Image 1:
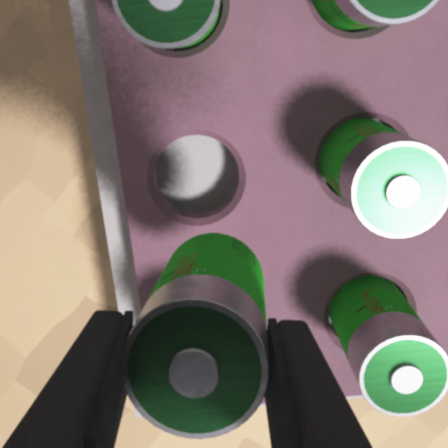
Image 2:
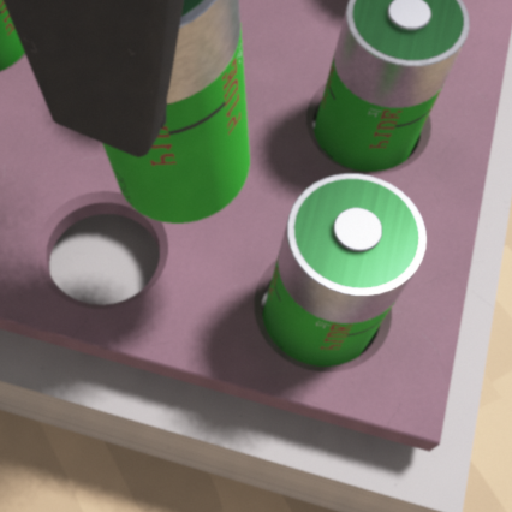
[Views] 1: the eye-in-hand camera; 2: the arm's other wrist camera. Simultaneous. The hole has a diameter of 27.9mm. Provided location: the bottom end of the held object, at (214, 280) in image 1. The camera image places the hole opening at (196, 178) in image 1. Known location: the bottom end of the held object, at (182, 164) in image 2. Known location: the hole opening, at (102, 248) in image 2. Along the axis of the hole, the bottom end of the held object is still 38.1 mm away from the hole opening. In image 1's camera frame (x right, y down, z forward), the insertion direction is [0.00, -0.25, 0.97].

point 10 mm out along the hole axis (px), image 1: (195, 186)
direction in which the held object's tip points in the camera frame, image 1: [0.07, -0.14, 0.99]
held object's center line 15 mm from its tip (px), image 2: (172, 118)
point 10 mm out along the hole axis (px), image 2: (98, 228)
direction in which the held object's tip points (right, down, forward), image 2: [0.14, 0.35, 0.93]
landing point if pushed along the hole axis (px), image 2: (181, 254)
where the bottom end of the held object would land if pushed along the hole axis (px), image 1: (214, 232)
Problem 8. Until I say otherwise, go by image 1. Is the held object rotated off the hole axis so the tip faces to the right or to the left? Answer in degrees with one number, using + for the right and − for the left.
4.2
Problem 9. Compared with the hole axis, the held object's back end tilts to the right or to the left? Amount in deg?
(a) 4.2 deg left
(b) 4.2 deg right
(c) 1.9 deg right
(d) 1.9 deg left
a
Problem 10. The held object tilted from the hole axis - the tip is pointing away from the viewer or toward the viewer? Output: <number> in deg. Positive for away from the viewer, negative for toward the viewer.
5.9
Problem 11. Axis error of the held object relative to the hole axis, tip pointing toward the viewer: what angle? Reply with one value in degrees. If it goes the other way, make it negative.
-5.9
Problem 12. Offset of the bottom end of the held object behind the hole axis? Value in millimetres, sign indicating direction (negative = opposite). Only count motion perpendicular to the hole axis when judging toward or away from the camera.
17.9
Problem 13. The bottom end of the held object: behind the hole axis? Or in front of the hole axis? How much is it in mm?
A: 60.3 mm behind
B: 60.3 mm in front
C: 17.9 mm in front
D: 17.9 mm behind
D
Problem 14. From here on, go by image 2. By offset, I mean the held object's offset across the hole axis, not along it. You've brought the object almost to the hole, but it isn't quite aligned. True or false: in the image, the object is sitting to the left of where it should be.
False
